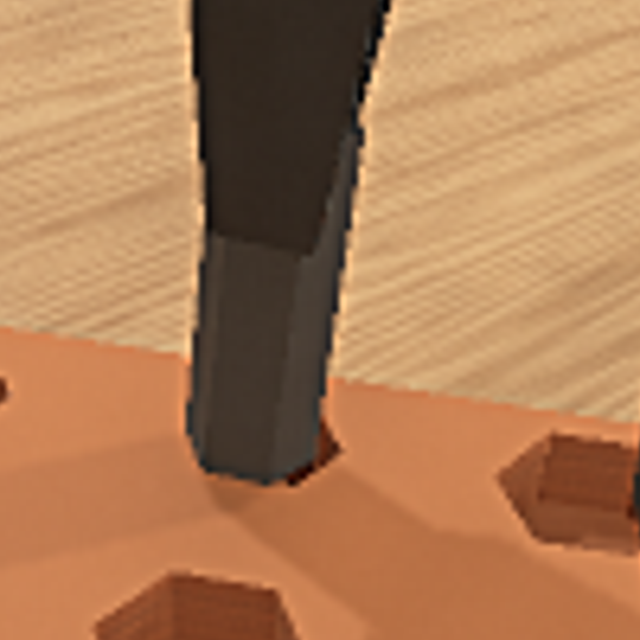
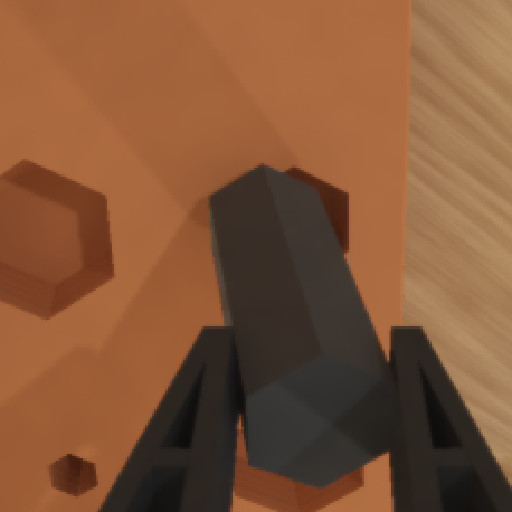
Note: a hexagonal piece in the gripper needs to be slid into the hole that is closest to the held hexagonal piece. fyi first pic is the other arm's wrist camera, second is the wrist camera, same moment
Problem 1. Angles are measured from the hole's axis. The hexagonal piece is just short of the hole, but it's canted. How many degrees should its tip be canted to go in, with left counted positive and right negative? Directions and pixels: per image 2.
-2°
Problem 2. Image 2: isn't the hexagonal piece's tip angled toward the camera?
yes
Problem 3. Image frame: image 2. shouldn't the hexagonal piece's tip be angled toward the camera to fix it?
no
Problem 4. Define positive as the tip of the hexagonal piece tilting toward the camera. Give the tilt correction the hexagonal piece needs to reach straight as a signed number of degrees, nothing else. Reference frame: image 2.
-5
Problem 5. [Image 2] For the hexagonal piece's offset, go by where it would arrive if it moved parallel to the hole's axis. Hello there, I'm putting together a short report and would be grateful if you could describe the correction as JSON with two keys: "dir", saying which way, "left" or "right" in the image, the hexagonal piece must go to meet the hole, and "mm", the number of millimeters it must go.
{"dir": "right", "mm": 5.3}
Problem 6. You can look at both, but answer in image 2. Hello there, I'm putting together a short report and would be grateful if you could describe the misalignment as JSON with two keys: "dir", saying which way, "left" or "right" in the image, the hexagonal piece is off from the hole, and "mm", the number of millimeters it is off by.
{"dir": "left", "mm": 5.3}
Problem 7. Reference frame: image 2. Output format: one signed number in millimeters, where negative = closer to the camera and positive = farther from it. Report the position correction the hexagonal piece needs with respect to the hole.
4.1
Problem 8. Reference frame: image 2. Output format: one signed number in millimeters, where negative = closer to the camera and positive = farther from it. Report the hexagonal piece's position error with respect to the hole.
-4.1
